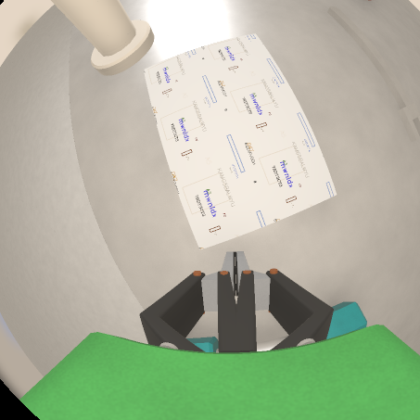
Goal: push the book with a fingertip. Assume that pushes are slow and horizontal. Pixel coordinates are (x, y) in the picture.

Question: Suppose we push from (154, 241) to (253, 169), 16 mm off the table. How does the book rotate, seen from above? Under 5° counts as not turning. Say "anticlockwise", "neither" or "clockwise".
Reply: anticlockwise
